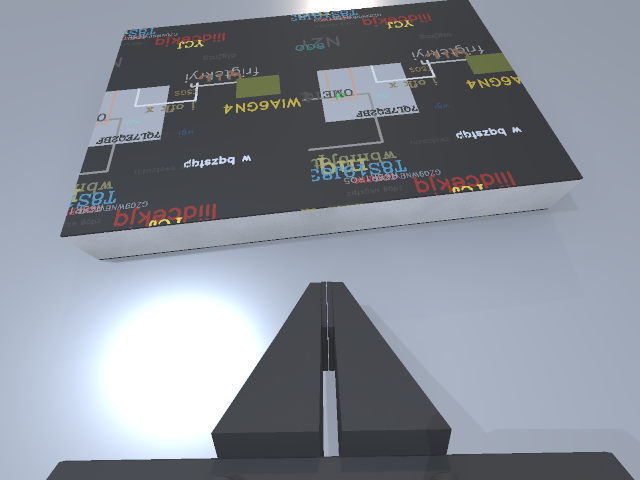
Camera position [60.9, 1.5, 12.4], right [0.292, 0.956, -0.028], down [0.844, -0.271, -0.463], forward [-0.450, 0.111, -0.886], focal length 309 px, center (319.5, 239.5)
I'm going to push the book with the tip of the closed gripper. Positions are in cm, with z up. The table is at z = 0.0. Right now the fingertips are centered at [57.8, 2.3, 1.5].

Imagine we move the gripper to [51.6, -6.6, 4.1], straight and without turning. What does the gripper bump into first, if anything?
Nothing

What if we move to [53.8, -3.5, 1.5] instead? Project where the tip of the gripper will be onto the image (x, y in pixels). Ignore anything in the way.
[154, 251]
